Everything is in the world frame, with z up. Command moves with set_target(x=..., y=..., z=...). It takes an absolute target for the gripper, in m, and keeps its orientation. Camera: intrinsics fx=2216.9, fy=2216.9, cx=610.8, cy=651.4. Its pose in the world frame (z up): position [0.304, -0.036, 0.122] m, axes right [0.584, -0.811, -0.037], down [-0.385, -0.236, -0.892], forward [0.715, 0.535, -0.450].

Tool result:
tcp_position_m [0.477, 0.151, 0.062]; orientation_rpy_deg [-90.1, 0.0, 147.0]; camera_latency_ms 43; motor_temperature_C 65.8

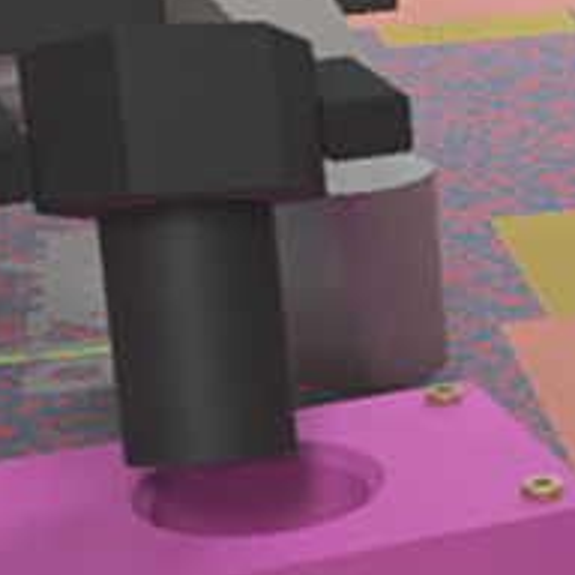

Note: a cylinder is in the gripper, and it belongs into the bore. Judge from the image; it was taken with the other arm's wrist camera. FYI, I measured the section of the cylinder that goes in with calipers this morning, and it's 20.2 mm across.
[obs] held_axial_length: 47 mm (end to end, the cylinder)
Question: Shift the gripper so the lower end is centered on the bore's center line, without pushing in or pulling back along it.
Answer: set_target(x=0.479, y=0.146, z=0.062)
